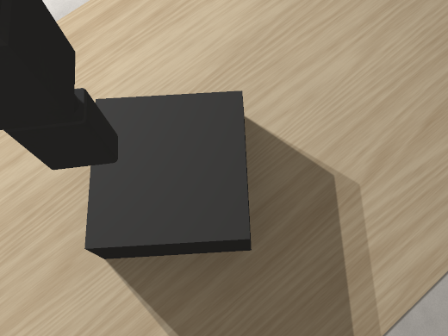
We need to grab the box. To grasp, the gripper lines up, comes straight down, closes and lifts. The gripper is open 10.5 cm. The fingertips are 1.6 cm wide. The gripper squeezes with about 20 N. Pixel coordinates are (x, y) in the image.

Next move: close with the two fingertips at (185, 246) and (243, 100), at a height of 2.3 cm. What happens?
A finger hits the box on the way in.
